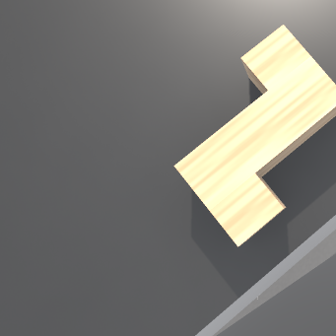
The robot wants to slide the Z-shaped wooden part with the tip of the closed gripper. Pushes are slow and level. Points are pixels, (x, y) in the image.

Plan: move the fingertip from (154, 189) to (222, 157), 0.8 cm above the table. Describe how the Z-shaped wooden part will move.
It slides along with almost no turn.
